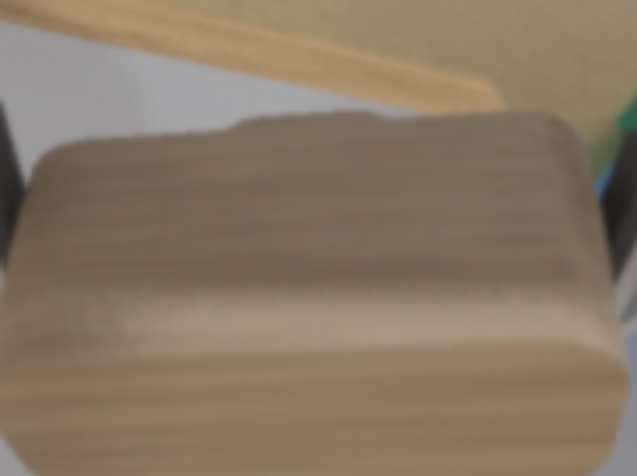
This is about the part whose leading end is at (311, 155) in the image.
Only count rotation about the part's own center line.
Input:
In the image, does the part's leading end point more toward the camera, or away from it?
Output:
Away
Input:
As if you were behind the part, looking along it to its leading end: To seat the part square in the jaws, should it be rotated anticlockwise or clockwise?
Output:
Clockwise
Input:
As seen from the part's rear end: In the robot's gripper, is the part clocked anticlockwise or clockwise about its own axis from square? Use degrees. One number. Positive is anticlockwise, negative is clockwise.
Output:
8.9
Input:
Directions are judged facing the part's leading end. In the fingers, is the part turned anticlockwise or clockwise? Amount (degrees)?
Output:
8.9° clockwise
